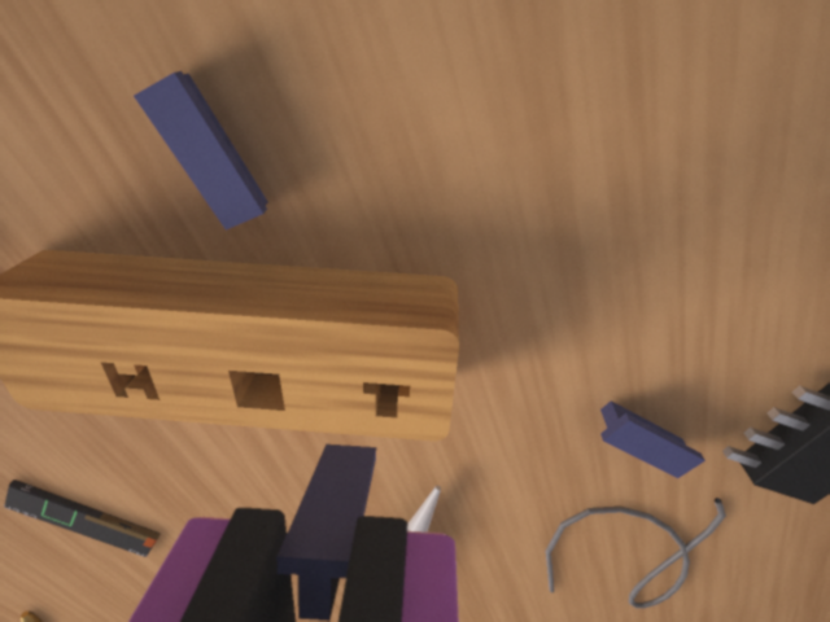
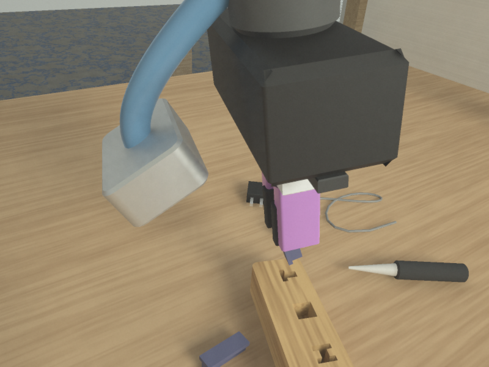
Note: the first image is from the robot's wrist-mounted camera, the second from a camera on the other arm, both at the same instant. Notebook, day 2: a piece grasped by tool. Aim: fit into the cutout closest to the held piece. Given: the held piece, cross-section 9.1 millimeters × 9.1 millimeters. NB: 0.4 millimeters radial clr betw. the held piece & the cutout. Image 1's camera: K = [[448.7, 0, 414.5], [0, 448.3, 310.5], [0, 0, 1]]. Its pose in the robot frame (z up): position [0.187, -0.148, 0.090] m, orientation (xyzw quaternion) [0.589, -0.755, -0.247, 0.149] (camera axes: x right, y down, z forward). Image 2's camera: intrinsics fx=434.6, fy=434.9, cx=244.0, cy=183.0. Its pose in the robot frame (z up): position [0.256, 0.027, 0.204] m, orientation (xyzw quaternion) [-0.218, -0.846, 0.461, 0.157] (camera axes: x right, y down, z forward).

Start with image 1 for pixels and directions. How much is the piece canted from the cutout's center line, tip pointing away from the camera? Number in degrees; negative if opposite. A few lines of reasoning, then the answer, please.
If it were straight, the piece would be seen about 54° from end-on
It's seen about 34° from end-on
Its tail end leans 54 - 34 = 20° closer to the camera, so its tip points farther from the camera
Final answer: 20
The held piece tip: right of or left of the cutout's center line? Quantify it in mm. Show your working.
Tip at (350, 468), cutout at (386, 401)
Gap along the axis ≈ 17.8 mm
Pushed straight in, it lands at (366, 398)
Its miss has a component of 20.6 px left
Scale that way ≈ 4.67 px/mm
Offset = 20.6 / 4.67 = 4.4 mm
Final answer: 4.4 mm left
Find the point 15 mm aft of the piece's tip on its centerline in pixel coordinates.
(333, 525)
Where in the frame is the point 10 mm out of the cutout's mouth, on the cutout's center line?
(380, 437)
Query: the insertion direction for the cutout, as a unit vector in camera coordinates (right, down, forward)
[0.07, -0.55, 0.83]
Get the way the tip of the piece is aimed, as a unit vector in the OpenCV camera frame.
[0.03, -0.23, 0.97]
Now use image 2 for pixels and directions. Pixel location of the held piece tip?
(293, 257)
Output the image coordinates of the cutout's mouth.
(288, 274)
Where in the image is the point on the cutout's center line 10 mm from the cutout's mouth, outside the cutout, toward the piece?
(290, 262)
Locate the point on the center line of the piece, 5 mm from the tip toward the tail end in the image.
(292, 251)
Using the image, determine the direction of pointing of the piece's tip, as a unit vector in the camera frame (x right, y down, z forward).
[0.28, 0.78, 0.56]
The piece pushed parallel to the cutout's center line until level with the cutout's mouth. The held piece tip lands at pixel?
(290, 280)
